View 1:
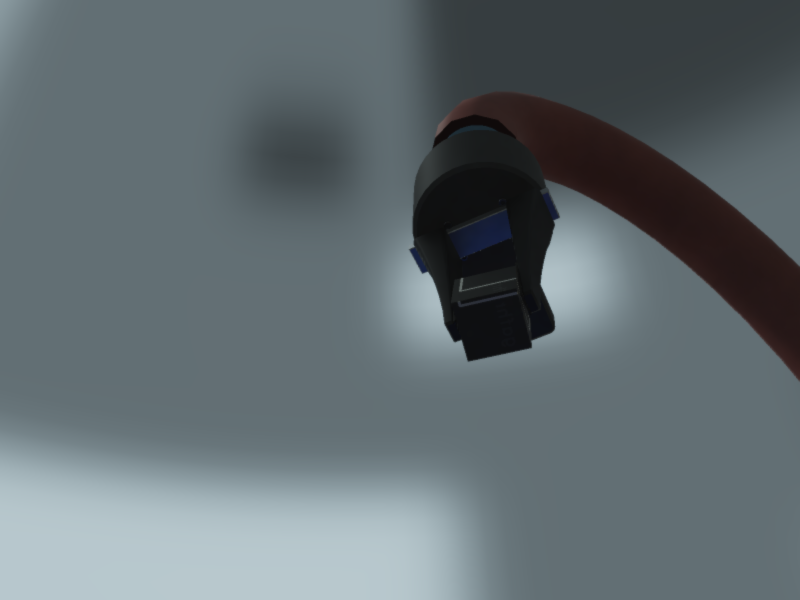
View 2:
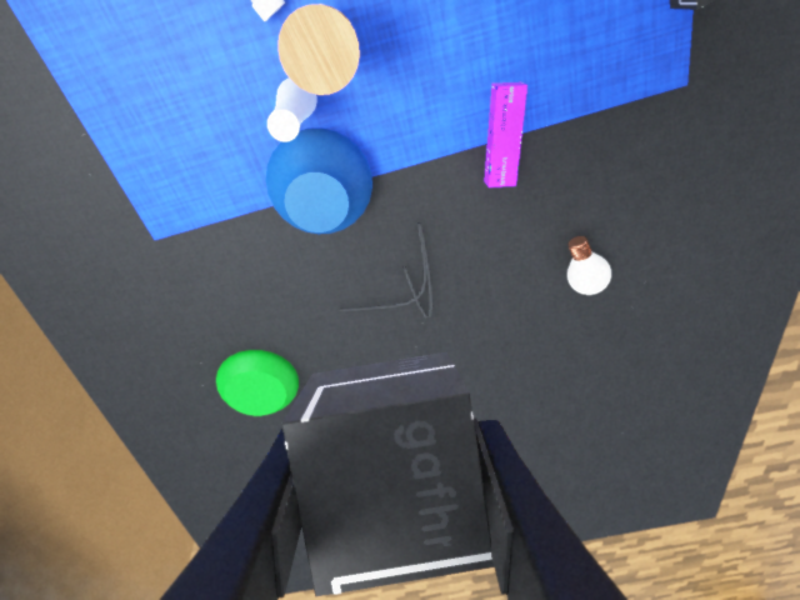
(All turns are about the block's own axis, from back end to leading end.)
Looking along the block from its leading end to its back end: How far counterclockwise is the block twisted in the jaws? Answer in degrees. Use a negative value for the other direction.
-9.0

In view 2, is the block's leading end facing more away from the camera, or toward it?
Away
